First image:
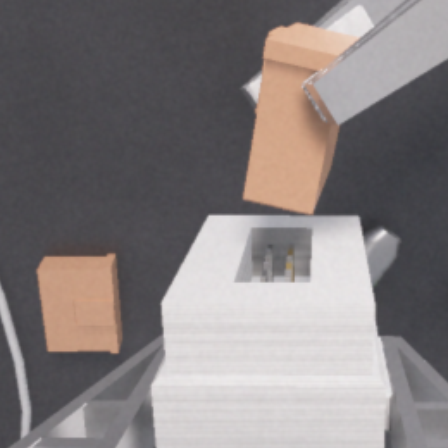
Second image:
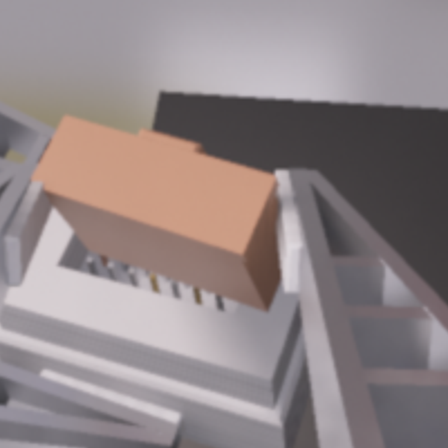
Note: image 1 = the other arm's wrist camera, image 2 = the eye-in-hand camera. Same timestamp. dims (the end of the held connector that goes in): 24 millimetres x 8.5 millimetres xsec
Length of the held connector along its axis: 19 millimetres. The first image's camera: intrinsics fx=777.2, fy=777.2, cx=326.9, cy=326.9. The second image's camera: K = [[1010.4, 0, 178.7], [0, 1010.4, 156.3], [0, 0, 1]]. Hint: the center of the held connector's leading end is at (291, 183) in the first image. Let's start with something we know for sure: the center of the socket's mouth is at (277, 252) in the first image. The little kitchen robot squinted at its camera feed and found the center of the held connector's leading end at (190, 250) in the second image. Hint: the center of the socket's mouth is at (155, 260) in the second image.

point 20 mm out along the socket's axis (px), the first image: (275, 92)
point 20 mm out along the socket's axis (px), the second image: (131, 166)
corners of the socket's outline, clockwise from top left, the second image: (83, 211), (256, 254), (233, 314), (56, 265)
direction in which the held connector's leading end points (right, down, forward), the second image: [0.24, 0.47, 0.85]
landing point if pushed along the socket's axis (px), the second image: (196, 283)
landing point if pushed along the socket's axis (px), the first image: (291, 238)

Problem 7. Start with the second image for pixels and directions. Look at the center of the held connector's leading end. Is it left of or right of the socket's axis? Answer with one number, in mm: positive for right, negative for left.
4.5

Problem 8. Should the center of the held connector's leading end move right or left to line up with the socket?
left

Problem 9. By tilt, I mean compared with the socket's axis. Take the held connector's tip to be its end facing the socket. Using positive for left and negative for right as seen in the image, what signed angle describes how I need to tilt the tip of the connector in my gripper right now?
9°

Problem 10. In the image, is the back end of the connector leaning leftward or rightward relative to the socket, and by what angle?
Leftward, 9°

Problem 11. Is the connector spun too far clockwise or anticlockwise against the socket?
clockwise

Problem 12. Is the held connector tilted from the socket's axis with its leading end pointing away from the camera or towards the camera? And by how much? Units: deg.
away, 7°

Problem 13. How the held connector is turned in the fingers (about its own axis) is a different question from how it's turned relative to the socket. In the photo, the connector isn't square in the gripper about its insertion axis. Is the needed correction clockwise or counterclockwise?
Counterclockwise

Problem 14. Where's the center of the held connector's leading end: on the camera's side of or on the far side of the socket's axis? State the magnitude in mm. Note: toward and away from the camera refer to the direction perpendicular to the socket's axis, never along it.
camera's side, 4.7 mm

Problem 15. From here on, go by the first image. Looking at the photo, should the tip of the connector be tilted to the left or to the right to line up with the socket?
To the right.

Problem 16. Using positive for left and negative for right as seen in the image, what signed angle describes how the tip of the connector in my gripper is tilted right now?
11°
